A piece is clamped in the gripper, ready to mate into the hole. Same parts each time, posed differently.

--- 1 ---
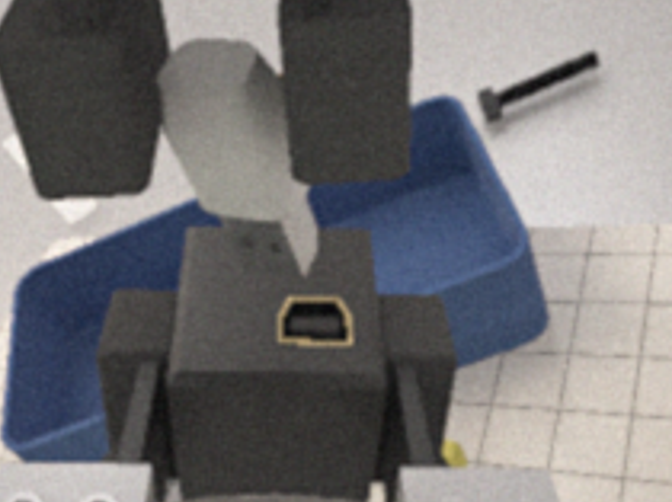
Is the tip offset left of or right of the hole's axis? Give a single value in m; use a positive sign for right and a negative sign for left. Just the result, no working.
-0.0040
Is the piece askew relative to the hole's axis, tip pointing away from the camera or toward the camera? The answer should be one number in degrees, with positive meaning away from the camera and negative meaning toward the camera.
12
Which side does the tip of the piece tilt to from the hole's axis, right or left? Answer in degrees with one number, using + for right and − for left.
15
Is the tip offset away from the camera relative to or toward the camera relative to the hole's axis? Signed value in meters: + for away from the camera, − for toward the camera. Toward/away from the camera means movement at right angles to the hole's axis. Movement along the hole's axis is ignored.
-0.0010
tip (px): (285, 249)

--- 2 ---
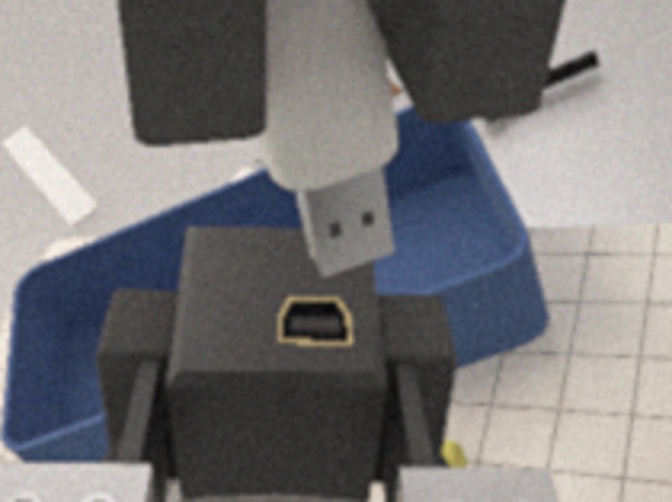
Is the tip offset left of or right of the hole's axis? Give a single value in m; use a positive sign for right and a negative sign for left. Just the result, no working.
0.0033
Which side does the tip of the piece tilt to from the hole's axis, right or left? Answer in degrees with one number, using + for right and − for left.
12
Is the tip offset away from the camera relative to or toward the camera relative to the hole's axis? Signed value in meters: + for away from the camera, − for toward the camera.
-0.0090
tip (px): (347, 247)

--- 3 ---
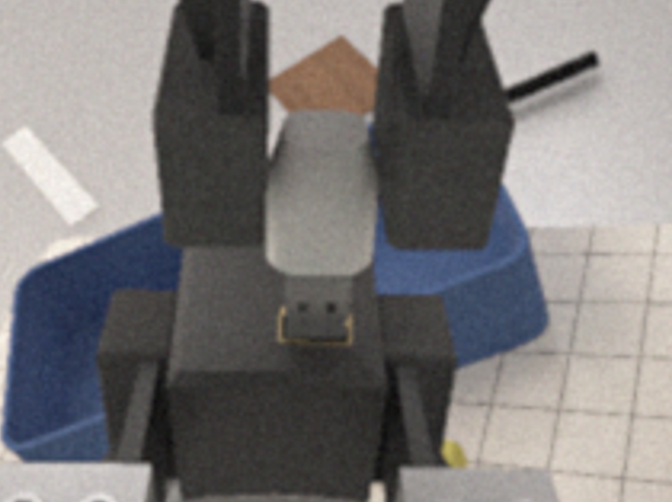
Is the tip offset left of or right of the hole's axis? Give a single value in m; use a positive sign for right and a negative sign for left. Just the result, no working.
0.0000
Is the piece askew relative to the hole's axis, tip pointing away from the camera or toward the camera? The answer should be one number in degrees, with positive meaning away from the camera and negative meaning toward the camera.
0
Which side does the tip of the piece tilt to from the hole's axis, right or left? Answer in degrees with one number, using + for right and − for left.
0
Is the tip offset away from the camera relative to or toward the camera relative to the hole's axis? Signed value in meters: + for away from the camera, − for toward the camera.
0.0000
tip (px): (314, 319)

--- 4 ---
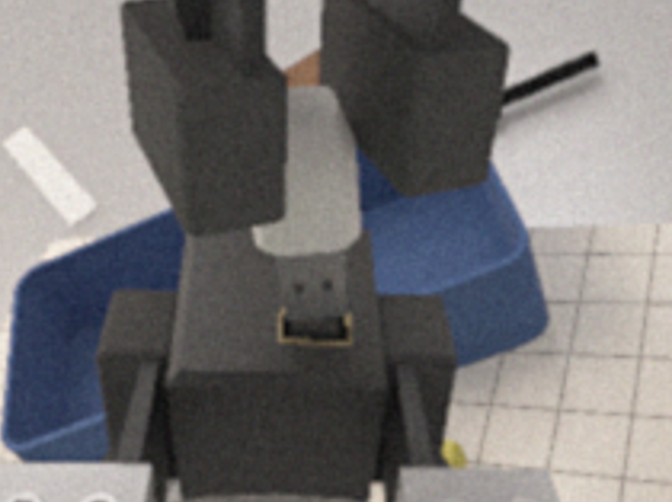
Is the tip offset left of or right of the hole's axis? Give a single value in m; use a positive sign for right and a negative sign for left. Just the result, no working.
0.0001
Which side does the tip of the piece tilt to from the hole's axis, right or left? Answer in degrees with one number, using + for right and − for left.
7
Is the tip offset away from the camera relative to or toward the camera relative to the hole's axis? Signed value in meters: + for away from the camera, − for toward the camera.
0.0013
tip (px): (316, 299)

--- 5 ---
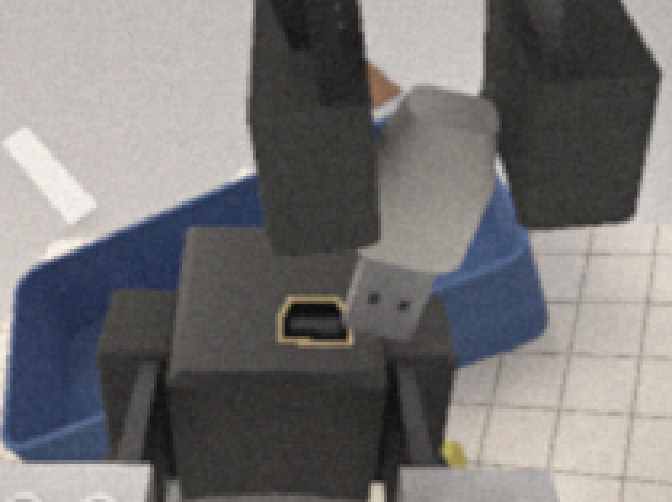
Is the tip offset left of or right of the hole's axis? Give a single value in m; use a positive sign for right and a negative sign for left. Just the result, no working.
0.0078
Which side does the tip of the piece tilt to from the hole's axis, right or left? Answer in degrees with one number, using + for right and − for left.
-10
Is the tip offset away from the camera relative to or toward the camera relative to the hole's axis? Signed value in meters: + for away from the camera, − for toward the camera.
-0.0055
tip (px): (376, 315)

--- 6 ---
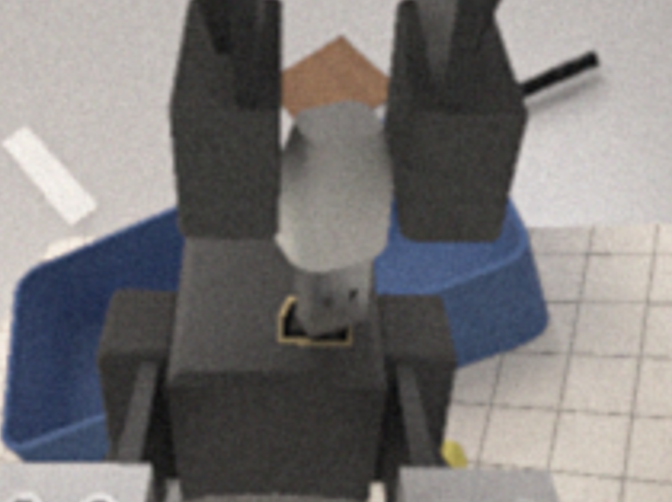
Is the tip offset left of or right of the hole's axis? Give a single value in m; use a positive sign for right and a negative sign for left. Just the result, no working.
0.0014
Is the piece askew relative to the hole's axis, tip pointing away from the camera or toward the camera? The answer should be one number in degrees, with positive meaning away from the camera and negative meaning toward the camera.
0
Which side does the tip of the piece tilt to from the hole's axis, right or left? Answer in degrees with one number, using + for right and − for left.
0
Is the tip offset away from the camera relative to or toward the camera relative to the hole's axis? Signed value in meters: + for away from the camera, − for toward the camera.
0.0015
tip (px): (325, 311)

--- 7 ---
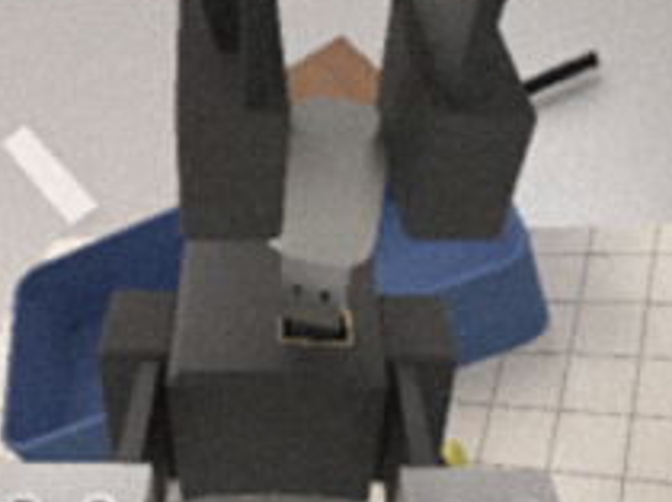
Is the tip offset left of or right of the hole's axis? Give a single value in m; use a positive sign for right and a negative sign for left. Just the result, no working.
-0.0002
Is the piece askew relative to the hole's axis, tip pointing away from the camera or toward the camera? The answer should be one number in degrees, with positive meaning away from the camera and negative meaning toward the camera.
2
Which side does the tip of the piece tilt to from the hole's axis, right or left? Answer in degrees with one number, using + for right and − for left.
-3
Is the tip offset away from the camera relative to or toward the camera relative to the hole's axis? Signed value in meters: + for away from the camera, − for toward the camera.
0.0015
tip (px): (313, 304)

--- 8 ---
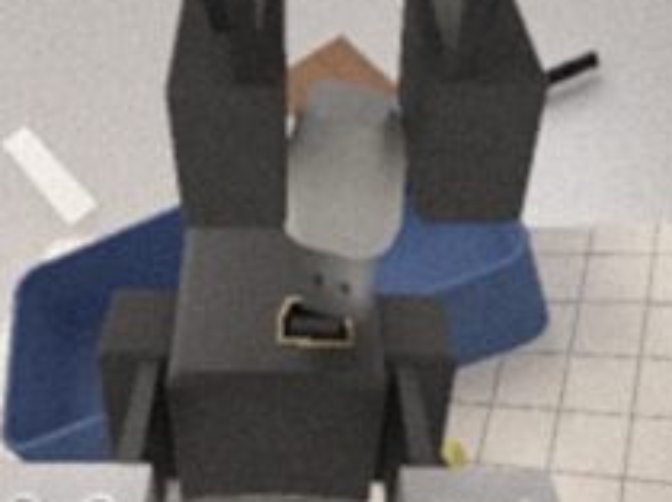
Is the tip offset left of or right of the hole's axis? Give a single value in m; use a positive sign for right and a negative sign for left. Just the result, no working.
0.0032
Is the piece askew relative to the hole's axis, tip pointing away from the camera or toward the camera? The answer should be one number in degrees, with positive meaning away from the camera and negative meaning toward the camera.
3
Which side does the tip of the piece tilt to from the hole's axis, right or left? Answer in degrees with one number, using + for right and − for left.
2
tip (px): (341, 296)
